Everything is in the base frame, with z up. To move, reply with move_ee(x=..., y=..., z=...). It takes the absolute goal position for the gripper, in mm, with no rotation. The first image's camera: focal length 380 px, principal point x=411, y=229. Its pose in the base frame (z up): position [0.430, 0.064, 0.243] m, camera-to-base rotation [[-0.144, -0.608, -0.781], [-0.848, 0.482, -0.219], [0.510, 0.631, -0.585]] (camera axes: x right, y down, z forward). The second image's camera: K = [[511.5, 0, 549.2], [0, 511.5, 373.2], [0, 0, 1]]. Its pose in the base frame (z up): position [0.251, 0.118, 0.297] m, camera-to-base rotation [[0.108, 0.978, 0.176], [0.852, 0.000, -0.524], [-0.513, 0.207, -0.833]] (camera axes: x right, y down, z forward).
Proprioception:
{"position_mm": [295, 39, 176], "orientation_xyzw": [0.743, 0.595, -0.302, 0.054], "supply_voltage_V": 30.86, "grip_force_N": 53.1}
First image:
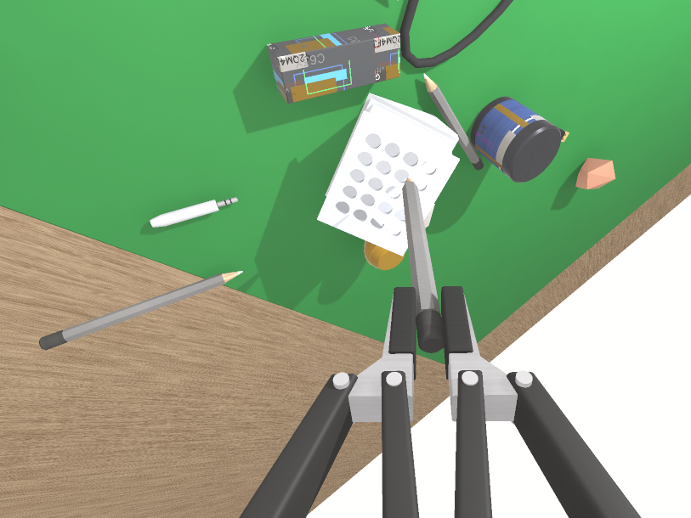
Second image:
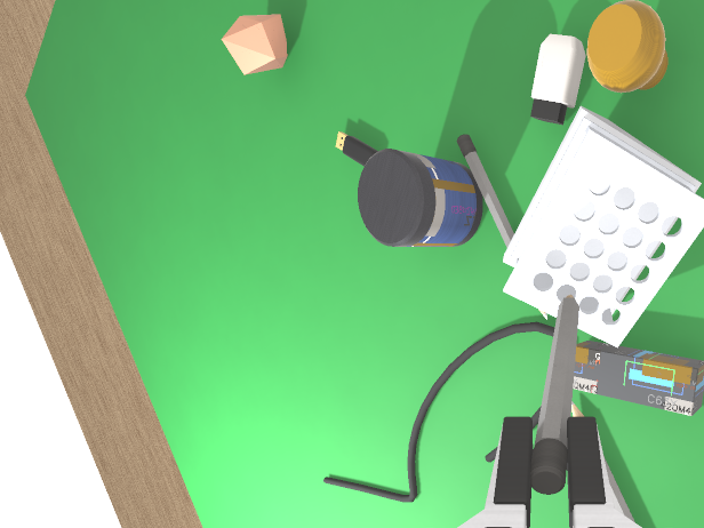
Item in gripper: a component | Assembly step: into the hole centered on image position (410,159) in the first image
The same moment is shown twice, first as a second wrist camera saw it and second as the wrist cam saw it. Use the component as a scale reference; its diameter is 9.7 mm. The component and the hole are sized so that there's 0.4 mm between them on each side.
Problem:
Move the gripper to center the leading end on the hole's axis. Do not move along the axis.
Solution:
move_ee(x=301, y=36, z=175)

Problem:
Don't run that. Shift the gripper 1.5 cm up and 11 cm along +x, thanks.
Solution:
move_ee(x=405, y=39, z=191)
